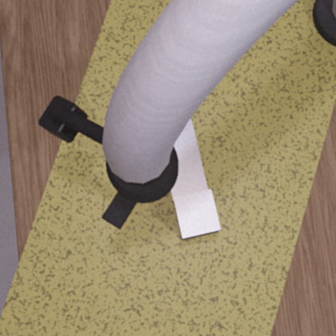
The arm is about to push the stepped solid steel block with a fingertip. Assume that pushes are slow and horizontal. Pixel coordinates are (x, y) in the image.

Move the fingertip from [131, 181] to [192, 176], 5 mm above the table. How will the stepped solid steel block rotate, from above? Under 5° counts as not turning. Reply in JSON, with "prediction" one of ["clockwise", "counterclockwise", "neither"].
{"prediction": "clockwise"}
